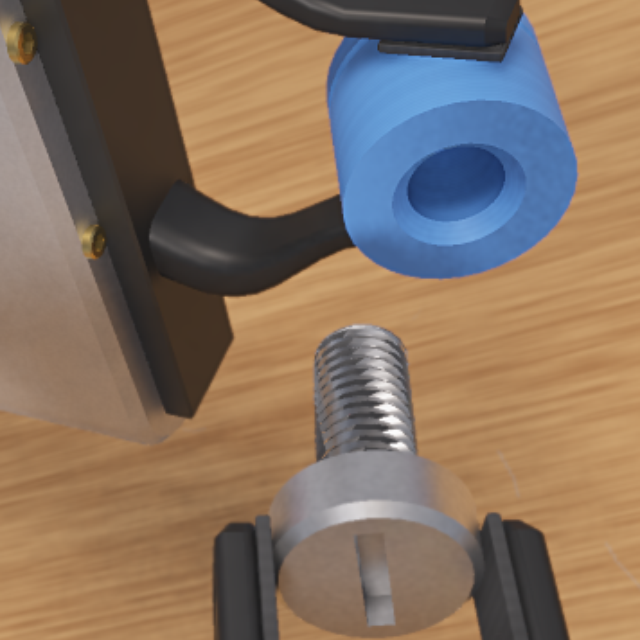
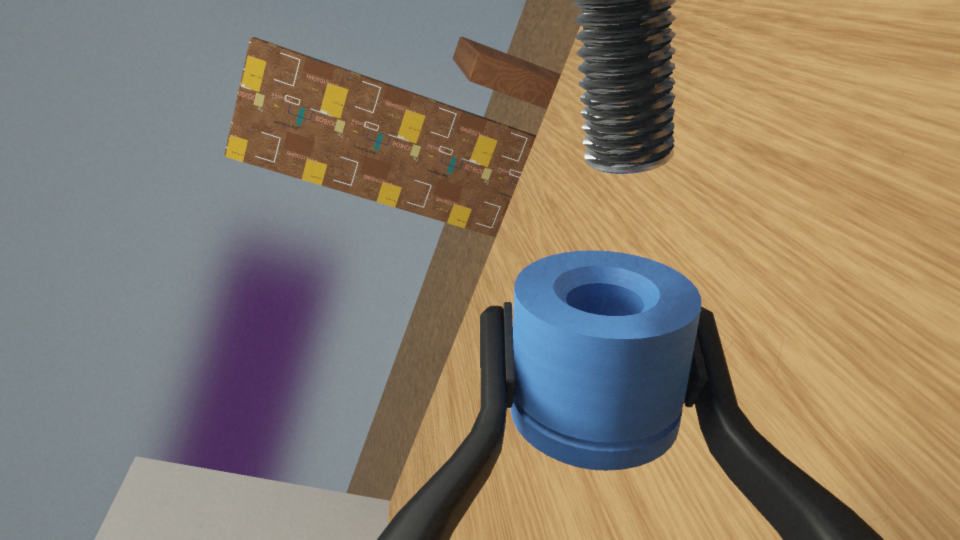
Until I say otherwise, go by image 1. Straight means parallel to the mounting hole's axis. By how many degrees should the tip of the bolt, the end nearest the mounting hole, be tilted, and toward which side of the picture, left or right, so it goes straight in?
2° to the left
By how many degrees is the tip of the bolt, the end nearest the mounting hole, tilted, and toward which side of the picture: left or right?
2° to the right
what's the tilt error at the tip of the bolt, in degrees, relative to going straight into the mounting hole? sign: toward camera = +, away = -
-9°
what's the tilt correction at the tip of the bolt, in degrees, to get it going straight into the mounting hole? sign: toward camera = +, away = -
+9°
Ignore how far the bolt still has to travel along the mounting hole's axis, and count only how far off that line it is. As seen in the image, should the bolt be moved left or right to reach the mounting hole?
Right
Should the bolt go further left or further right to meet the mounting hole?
right
